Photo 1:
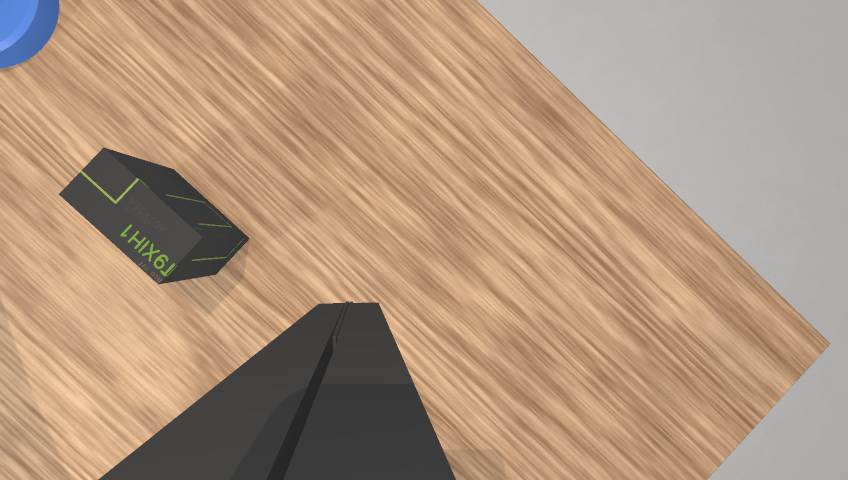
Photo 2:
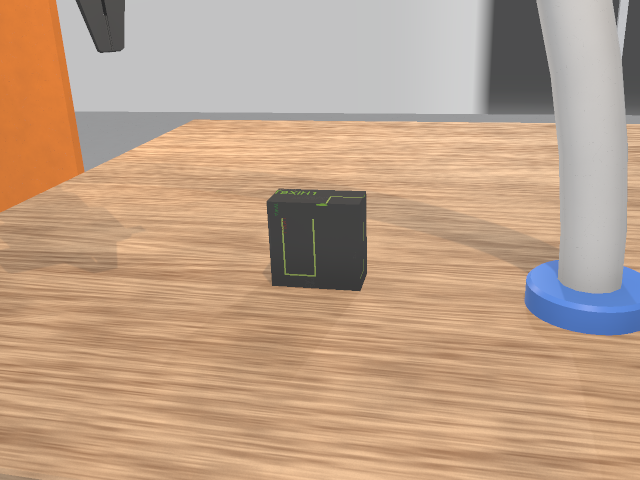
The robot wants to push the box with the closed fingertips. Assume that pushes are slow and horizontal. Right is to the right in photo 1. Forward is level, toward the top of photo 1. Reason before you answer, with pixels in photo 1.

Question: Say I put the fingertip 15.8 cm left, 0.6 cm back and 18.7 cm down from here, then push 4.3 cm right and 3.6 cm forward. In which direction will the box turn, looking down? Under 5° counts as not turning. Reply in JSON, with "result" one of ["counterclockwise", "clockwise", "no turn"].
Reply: Center of mass: (167, 219)
Path: (159, 278) to (221, 228)
Looking along the push, its line passes 1.6 cm right of the center of mass.
Pushing on the right turns it counterclockwise.
Answer: {"result": "counterclockwise"}
